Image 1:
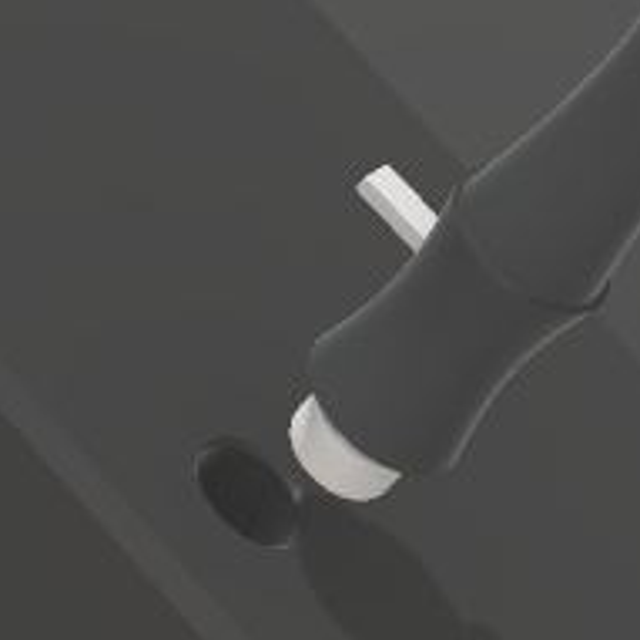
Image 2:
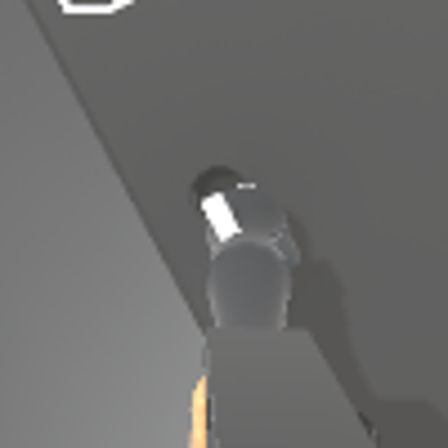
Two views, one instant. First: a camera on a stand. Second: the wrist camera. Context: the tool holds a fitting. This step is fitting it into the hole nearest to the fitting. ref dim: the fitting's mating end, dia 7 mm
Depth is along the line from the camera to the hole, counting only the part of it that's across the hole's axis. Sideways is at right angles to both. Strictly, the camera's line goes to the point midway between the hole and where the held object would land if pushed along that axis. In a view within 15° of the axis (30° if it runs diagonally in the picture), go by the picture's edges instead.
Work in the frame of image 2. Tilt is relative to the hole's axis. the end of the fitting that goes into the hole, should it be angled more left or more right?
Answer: left
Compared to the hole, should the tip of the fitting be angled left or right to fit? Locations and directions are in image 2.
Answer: Left.
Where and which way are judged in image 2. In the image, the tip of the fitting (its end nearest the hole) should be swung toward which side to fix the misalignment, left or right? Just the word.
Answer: left
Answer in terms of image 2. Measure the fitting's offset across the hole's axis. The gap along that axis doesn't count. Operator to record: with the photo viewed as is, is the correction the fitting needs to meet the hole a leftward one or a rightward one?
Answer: Leftward
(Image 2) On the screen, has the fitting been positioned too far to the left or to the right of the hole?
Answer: It has been positioned too far to the right.
